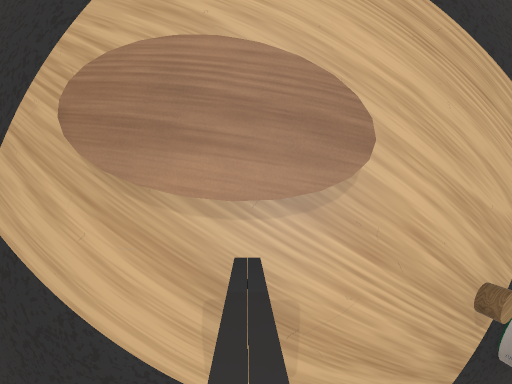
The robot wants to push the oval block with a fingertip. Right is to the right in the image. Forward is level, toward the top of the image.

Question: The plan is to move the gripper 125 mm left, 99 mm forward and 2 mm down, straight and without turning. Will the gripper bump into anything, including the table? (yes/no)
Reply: yes

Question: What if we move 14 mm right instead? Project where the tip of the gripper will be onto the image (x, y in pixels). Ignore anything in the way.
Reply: [280, 267]

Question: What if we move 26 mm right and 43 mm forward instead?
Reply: [307, 168]

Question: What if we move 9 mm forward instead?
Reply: [247, 247]

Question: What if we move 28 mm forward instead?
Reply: [247, 203]
